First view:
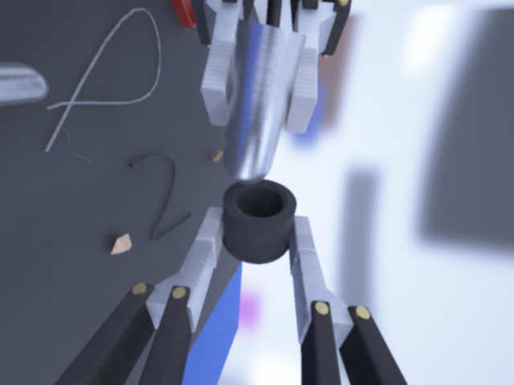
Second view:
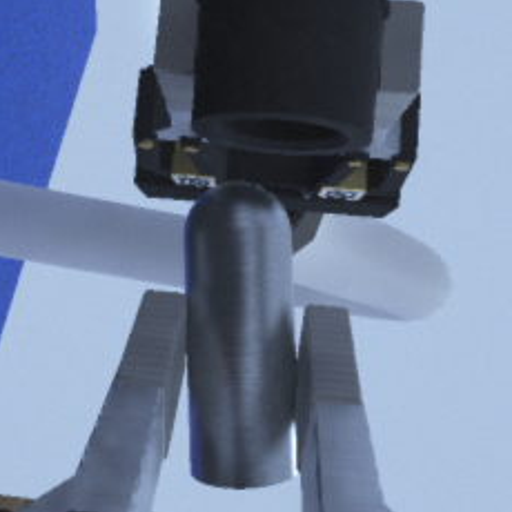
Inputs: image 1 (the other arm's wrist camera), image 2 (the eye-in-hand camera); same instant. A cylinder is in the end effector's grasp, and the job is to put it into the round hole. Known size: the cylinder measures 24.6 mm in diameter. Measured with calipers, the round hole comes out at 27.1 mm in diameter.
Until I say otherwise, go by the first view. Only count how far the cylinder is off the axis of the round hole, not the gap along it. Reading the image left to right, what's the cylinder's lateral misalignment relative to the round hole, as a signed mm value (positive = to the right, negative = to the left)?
-9.3 mm
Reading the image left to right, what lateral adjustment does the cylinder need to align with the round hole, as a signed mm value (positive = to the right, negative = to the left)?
+9.3 mm
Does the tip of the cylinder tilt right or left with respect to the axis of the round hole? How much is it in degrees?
left, 7.0 degrees
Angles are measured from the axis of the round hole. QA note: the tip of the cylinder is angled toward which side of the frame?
Left
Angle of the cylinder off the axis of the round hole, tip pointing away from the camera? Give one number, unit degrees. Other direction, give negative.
0.4
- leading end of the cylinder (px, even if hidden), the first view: (244, 179)
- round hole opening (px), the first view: (260, 198)
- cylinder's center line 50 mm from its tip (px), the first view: (264, 73)
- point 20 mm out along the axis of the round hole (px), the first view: (263, 167)
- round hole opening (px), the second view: (280, 136)
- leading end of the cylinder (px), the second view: (235, 183)
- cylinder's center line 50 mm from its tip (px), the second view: (242, 404)
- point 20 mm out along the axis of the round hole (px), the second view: (272, 223)
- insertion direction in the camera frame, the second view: [0.09, -1.00, 0.03]
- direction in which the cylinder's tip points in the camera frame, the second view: [-0.03, -1.00, 0.03]
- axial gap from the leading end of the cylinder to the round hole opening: 11.6 mm
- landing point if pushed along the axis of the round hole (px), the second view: (240, 132)
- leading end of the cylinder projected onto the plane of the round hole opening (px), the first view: (243, 196)
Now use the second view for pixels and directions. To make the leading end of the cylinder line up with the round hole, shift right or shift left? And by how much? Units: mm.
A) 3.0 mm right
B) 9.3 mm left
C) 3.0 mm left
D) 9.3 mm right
D
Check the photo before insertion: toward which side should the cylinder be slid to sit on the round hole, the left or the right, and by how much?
The right, 9.3 mm
